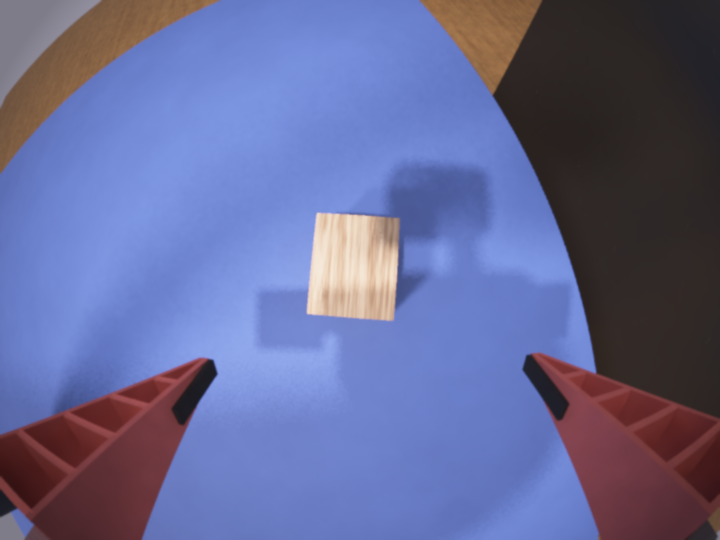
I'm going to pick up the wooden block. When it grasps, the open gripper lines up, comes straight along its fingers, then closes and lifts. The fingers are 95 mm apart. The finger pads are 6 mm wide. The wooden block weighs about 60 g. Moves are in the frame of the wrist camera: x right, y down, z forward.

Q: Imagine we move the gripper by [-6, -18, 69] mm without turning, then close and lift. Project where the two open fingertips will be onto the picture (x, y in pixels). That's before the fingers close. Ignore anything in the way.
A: [264, 292] and [447, 289]

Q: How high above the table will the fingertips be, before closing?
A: 42 mm

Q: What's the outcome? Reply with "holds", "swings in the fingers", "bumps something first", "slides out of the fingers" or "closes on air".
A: holds
